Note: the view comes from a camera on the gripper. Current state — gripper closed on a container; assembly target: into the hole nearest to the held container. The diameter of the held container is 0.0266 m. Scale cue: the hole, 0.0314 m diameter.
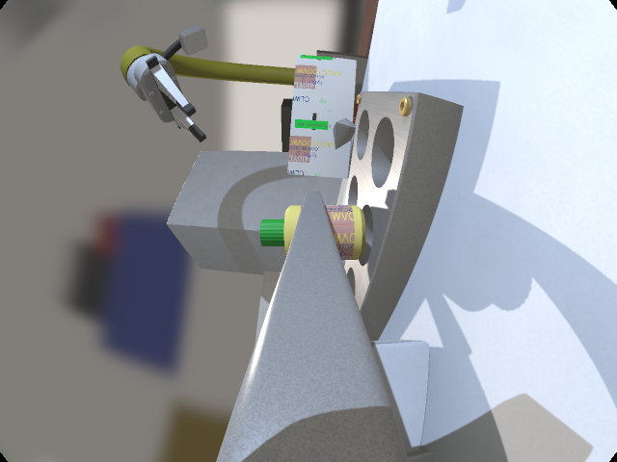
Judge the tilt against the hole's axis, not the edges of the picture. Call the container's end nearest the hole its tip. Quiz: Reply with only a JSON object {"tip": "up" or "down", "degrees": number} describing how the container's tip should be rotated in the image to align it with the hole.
{"tip": "down", "degrees": 4}
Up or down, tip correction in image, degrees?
Down 4°
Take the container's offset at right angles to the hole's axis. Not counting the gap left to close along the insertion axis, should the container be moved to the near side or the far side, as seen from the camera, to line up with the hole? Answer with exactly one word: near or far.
far
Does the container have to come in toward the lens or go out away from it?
out
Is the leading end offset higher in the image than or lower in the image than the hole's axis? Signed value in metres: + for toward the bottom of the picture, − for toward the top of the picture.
-0.0012
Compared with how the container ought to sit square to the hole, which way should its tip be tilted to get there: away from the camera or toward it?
Away from the camera
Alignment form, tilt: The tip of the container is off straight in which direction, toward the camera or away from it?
The tip is off straight by 2° toward the camera.
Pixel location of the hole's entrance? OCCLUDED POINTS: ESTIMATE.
(364, 235)
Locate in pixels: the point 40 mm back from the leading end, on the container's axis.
(278, 232)
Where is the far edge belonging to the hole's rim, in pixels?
(357, 234)
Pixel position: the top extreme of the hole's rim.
(365, 204)
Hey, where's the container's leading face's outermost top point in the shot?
(360, 209)
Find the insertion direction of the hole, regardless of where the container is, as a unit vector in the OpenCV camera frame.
[1.00, 0.07, 0.02]
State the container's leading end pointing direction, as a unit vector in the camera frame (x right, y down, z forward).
[1.00, 0.00, -0.02]
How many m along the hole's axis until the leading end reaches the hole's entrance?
0.0028 m
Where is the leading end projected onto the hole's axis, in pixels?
(358, 234)
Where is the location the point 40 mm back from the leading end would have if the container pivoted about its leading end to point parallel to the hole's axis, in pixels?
(278, 226)
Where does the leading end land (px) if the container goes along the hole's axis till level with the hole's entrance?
(366, 232)
